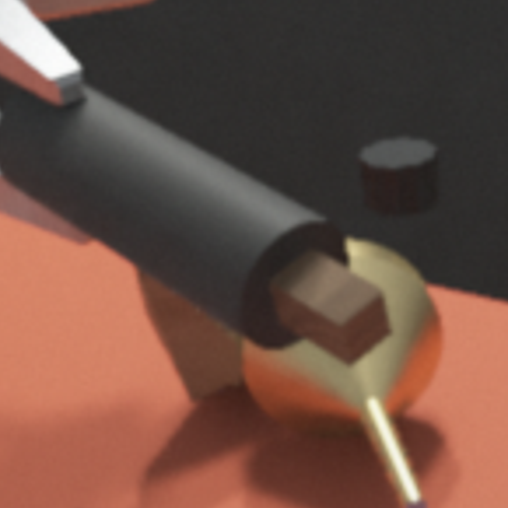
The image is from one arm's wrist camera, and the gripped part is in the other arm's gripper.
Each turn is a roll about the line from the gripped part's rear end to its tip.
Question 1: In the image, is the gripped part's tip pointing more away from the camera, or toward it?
toward

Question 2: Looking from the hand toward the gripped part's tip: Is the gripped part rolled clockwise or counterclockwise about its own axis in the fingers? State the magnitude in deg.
clockwise, 12°

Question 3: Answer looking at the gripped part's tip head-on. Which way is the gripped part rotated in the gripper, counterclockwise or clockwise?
counterclockwise
